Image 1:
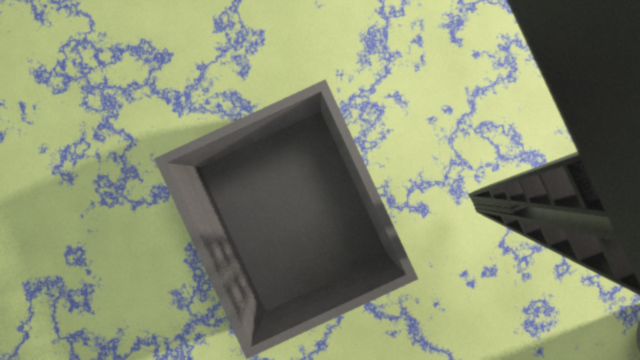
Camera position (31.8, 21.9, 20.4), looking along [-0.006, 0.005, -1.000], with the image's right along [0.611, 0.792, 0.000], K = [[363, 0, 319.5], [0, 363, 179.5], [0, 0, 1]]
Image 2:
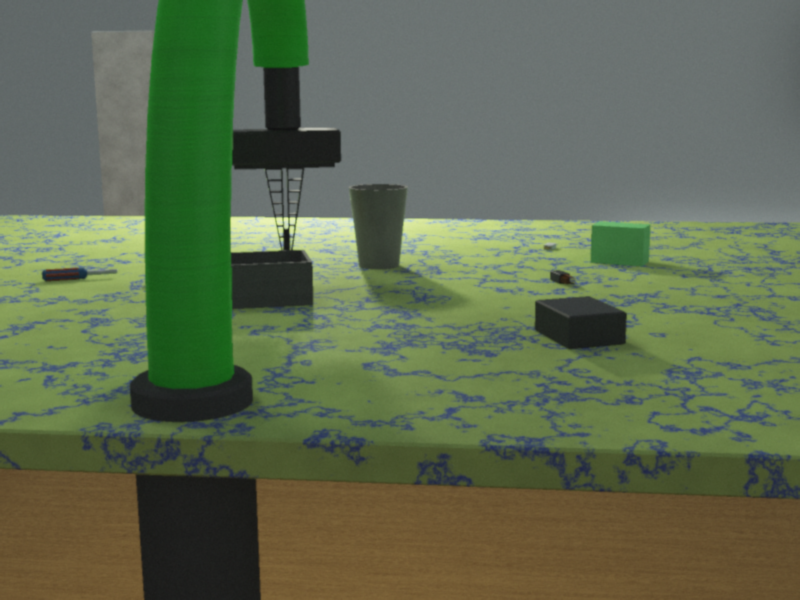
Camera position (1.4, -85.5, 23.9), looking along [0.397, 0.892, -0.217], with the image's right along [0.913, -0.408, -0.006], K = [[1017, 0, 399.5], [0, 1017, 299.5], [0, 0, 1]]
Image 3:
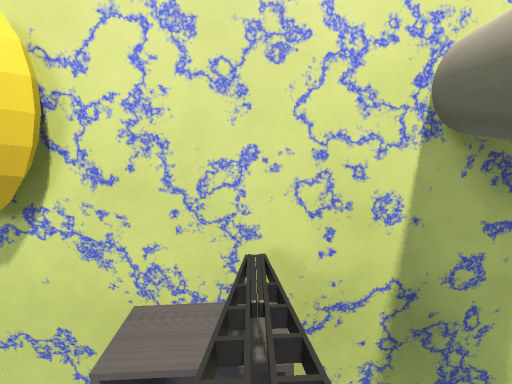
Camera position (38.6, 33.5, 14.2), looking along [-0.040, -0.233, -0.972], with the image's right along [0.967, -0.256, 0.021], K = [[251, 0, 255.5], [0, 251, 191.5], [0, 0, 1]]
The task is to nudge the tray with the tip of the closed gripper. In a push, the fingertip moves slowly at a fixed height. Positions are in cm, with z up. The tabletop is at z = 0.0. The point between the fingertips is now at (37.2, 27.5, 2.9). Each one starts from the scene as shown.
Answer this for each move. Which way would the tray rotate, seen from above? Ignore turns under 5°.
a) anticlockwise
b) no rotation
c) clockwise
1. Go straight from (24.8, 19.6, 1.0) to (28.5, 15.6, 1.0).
a
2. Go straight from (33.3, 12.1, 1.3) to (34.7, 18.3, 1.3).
a
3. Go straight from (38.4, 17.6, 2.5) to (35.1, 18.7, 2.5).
b
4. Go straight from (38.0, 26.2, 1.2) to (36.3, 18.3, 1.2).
c
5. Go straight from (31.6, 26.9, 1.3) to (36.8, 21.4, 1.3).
c
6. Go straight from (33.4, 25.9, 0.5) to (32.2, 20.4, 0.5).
b
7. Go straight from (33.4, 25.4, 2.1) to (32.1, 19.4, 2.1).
b
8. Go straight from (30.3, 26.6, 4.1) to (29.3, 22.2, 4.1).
a
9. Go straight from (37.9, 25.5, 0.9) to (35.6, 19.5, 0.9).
c
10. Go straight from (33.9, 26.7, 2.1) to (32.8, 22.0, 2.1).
b
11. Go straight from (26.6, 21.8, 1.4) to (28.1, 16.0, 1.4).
a
